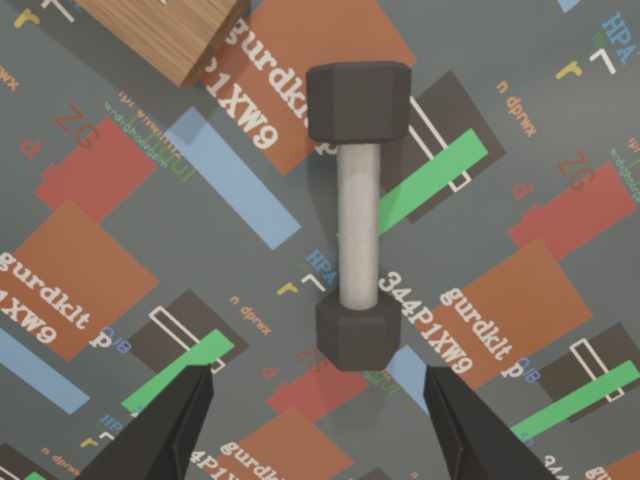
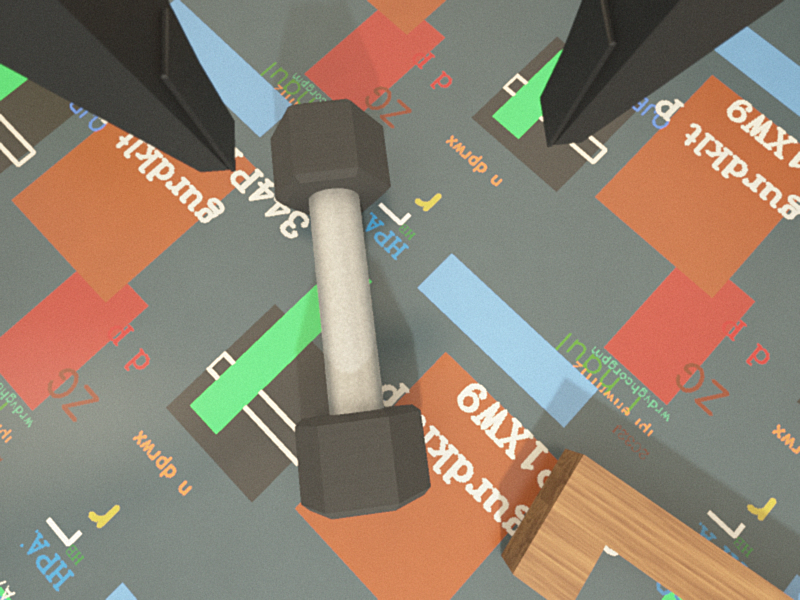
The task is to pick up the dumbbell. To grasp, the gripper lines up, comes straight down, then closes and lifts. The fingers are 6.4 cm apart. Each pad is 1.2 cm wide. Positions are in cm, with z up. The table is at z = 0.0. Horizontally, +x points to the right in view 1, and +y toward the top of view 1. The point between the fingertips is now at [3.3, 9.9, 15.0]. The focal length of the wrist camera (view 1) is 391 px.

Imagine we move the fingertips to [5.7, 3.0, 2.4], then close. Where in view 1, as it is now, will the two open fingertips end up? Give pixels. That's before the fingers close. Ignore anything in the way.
[308, 336] and [404, 337]

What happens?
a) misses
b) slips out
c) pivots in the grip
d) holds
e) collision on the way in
c
